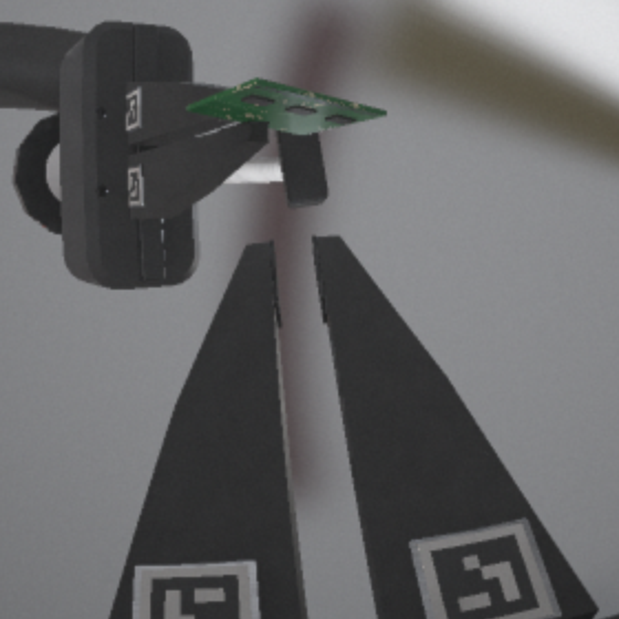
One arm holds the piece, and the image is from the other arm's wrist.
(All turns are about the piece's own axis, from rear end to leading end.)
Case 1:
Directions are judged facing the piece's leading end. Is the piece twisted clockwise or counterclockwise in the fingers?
Clockwise

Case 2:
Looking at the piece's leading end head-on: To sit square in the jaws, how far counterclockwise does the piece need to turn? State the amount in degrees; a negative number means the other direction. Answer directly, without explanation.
9
